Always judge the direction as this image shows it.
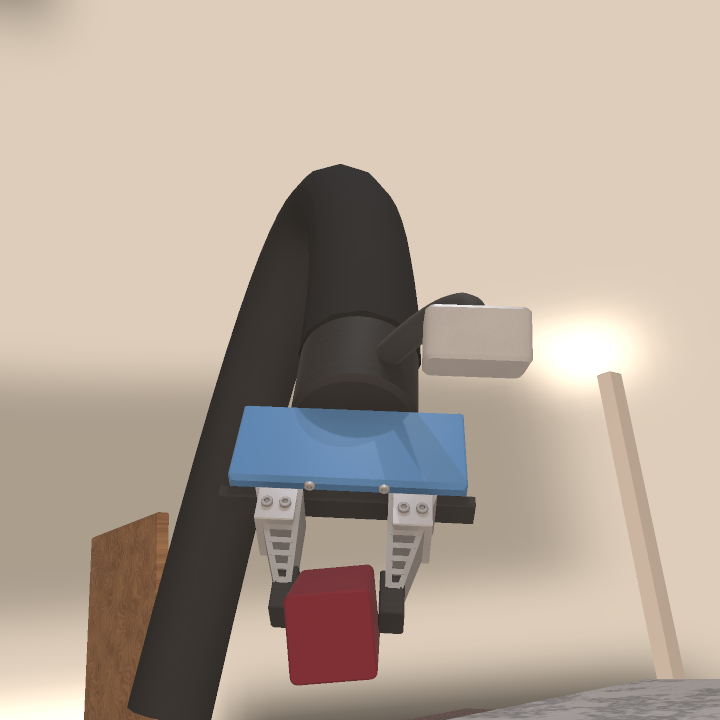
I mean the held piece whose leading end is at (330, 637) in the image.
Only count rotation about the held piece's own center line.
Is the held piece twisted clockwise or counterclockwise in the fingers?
Counterclockwise
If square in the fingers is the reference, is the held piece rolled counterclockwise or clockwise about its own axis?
Counterclockwise
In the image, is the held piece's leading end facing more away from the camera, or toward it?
Toward
